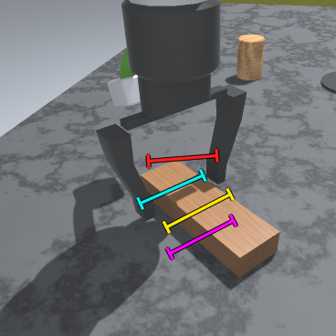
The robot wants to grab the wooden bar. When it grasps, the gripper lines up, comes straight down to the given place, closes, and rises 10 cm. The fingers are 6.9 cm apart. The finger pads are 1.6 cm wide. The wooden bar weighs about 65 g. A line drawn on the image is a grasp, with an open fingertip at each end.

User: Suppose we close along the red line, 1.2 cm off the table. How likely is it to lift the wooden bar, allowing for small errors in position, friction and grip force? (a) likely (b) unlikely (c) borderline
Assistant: b
